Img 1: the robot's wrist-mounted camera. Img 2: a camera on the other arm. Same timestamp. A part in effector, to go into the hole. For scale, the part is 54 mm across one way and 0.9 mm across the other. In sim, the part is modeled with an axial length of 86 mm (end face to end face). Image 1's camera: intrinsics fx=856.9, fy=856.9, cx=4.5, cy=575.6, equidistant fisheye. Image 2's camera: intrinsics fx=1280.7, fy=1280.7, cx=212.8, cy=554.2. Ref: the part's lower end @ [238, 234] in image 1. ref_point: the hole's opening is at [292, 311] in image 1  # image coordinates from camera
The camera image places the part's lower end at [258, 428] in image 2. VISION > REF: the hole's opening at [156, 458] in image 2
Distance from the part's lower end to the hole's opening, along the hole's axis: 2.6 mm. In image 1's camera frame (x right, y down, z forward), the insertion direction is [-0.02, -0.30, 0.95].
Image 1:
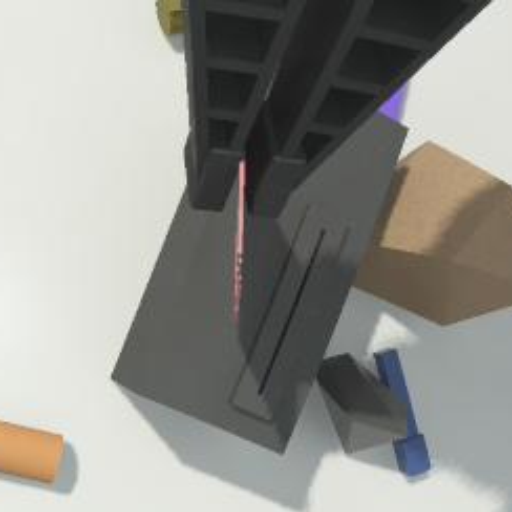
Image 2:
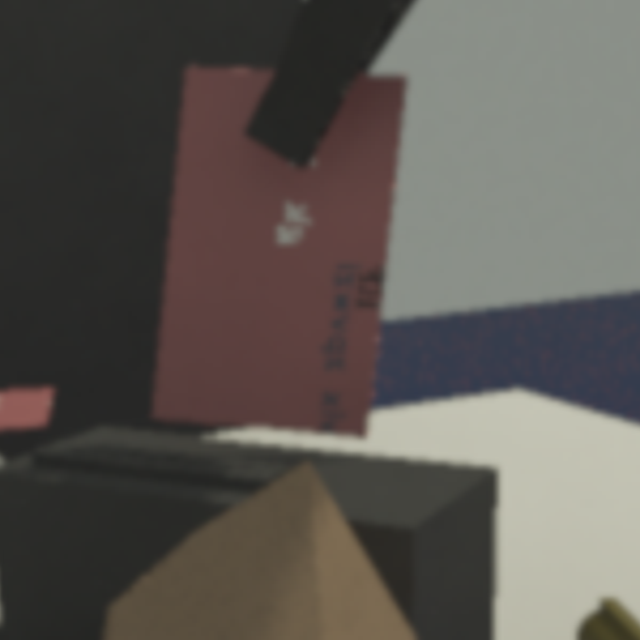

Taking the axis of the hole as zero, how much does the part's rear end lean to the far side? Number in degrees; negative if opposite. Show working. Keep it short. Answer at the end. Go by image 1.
Tip at [238, 234]
50 mm back along its center line: [240, 193]
If it were straight, that would be at [298, 218]
The difference has a component of 50.9 px to the near side
At about 4.04 px/mm, that's 50.9 / 4.04 = 12.6 mm
Its rear end leans asin(12.6 / 50) = 15° that way, so its tip points to the far side
Final answer: -15
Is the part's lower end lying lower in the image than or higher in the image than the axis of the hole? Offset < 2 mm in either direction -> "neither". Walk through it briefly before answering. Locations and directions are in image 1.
Tip at [238, 234], hole at [292, 311]
Gap along the axis ≈ 2.6 mm
Pushed straight in, it lands at [235, 235]
Its miss has a component of 81.9 px toward the top of the picture
Scale that way ≈ 3.39 px/mm
Offset = 81.9 / 3.39 = 24.2 mm
Final answer: higher
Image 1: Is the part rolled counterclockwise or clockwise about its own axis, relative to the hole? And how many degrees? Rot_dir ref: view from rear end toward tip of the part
counterclockwise, 19°
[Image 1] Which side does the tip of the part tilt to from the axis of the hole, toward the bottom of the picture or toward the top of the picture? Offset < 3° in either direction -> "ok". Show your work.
Tip at [238, 234]
50 mm back along its center line: [240, 193]
If it were straight, that would be at [298, 218]
The difference has a component of 30.3 px toward the top of the picture
At about 4.25 px/mm, that's 30.3 / 4.25 = 7.1 mm
Its rear end leans asin(7.1 / 50) = 8° that way, so its tip points toward the bottom of the picture
Final answer: down
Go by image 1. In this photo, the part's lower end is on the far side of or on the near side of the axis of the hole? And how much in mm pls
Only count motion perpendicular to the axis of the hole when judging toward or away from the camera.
near side, 14.4 mm
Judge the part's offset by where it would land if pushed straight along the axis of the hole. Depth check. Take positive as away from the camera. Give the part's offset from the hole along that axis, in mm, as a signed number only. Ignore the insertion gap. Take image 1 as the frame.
-14.4
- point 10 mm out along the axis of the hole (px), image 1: [304, 311]
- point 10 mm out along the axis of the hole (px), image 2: [154, 416]
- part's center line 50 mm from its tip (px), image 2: [279, 222]
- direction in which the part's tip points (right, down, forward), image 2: [-0.10, 0.99, 0.08]
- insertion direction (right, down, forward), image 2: [0.05, 0.94, 0.33]
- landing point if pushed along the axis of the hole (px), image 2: [258, 439]
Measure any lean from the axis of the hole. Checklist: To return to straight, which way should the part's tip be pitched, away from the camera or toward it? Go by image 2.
The tip should be pitched 14° away from the camera.
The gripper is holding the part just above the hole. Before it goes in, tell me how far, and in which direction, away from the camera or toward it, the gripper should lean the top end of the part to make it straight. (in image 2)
14 degrees, toward the camera
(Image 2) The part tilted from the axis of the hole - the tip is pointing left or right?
left
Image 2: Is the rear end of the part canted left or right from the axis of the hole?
right
